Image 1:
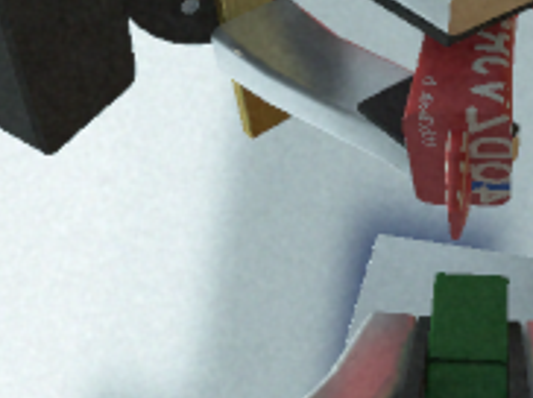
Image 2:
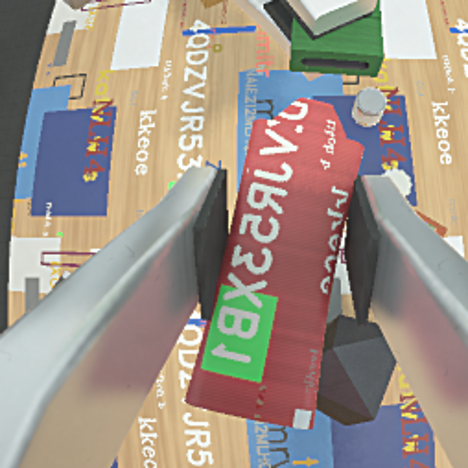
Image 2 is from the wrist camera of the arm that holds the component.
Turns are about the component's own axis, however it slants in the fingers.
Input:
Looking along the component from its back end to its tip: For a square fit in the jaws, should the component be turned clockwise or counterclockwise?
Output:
counterclockwise
